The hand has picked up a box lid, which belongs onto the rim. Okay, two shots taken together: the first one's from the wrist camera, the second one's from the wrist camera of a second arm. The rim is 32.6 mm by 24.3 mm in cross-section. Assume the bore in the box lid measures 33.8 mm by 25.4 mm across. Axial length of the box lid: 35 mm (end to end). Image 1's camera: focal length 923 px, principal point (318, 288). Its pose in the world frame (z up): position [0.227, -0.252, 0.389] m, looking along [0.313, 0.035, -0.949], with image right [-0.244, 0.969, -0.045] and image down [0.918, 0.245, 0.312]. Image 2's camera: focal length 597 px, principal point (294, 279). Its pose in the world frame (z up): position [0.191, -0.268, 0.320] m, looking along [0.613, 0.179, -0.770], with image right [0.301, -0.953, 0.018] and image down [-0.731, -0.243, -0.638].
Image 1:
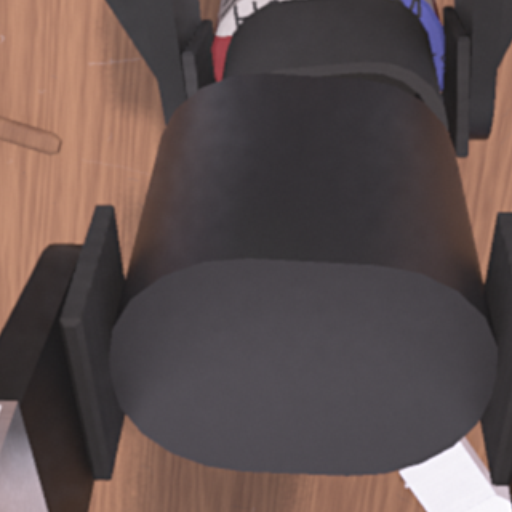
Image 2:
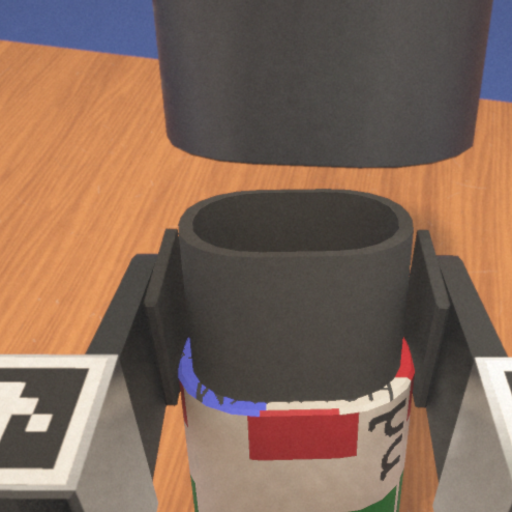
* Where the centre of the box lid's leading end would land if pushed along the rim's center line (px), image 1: (307, 127)
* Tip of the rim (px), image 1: (330, 145)

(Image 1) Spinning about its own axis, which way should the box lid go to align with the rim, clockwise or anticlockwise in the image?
It should go anticlockwise.

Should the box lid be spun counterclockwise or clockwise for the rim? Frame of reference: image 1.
Counterclockwise
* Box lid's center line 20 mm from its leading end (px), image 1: (305, 281)

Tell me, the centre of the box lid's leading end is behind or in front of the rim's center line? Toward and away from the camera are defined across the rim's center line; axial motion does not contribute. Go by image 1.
In front

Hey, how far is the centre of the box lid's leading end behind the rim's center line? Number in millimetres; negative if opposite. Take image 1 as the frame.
-2.8
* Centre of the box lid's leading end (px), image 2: (319, 131)
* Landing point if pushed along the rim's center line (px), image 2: (318, 227)

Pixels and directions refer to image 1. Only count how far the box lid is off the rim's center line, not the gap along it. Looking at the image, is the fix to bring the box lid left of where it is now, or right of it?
The fix is to bring it right.

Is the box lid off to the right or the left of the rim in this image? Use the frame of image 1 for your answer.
The left
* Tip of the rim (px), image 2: (295, 218)
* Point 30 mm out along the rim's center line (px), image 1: (333, 283)
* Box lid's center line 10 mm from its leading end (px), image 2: (320, 47)

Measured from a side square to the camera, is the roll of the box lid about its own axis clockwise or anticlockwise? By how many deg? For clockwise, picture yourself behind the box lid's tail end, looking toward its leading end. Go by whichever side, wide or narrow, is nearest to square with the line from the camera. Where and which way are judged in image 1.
2.8° clockwise

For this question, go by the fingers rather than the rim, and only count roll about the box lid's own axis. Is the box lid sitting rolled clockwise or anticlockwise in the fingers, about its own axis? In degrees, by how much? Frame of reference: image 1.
2.8° clockwise
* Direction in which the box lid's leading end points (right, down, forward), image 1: [0.00, -0.64, 0.77]
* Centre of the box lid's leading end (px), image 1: (306, 180)
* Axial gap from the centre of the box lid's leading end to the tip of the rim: 13.0 mm
